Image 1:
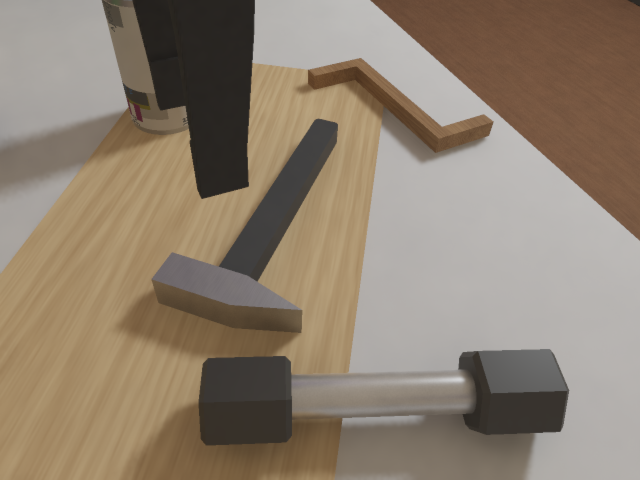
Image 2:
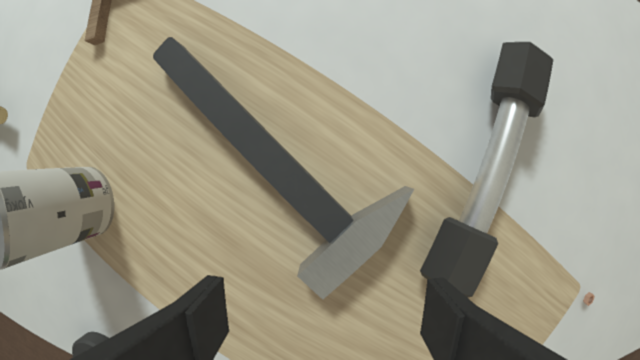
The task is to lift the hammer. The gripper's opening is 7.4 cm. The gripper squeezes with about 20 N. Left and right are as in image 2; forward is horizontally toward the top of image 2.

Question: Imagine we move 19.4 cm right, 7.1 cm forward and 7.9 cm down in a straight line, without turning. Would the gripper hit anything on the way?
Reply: No
